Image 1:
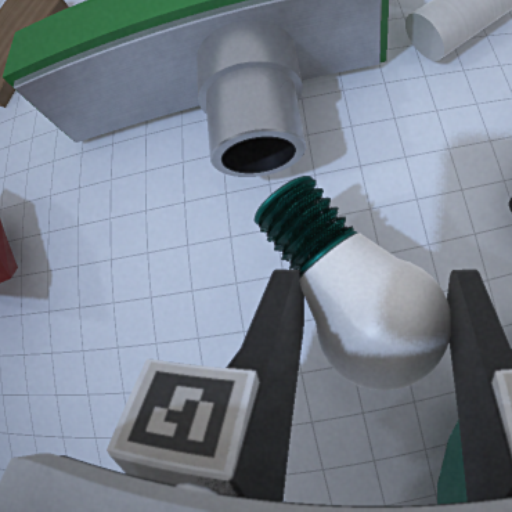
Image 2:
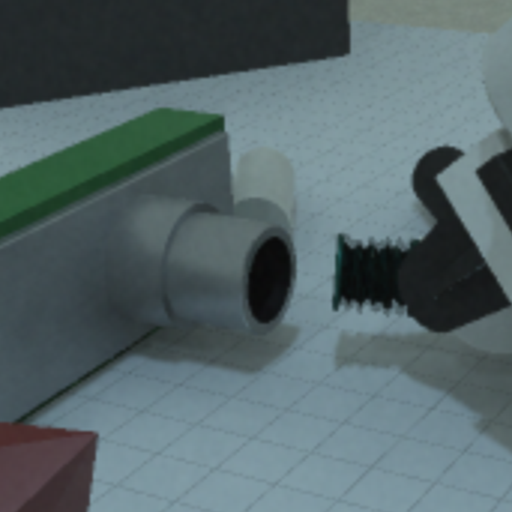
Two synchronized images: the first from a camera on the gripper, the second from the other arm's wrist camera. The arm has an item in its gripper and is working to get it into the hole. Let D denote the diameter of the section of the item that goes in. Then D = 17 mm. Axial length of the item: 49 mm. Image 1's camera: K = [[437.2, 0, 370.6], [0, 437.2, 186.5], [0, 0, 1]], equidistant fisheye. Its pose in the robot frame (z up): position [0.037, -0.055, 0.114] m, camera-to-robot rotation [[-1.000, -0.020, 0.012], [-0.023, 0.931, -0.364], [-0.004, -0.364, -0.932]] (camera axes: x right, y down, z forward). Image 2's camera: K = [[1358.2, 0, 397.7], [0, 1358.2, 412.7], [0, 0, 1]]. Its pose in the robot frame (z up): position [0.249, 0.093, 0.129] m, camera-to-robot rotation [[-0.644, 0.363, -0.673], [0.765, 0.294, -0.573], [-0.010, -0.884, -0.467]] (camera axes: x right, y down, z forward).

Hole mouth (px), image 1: (258, 156)
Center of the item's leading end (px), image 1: (282, 198)
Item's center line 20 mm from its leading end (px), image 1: (338, 269)
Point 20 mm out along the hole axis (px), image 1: (271, 235)
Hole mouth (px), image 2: (270, 280)
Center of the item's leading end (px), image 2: (334, 272)
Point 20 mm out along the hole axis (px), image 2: (355, 295)
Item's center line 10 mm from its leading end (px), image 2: (382, 275)
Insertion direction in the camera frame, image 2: [-0.91, -0.19, 0.38]
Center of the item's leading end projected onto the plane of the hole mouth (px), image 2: (279, 262)
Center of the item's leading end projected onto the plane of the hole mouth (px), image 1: (274, 147)
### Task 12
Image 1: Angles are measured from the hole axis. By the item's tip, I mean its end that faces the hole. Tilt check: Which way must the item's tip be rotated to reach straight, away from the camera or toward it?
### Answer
The tip must be rotated 2° away from the camera.
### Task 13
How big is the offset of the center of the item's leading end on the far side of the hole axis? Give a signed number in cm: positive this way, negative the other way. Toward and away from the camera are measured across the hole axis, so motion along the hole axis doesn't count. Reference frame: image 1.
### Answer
-0.3
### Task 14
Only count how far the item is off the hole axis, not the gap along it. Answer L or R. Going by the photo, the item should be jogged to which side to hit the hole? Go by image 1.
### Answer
L
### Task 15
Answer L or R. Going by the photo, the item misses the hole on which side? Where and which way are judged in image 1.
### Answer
R
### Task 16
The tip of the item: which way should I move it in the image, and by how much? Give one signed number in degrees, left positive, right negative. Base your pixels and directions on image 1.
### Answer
-27°
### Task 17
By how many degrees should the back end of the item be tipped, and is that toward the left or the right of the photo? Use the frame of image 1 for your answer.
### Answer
27°, toward the left.
